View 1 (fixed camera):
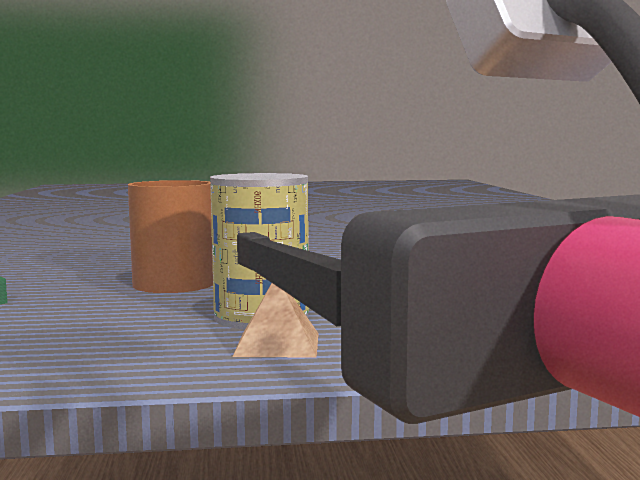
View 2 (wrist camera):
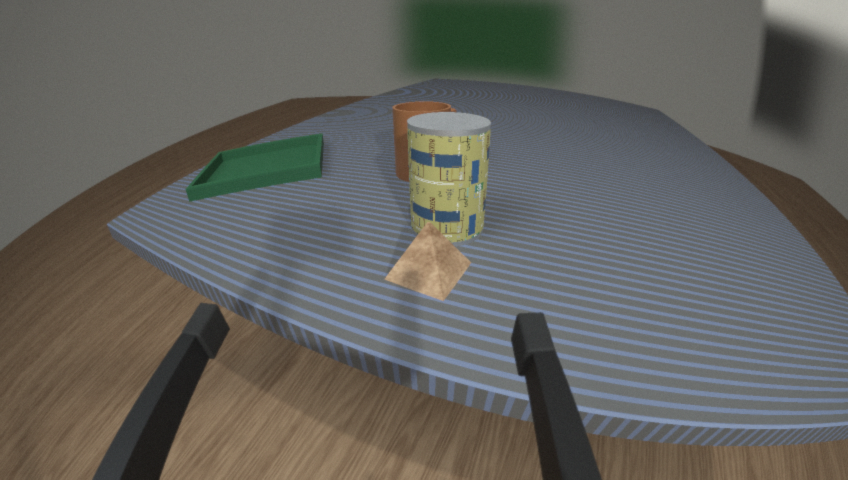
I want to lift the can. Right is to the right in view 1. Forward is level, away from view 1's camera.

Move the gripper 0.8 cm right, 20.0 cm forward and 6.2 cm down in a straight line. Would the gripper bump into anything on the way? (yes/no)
yes
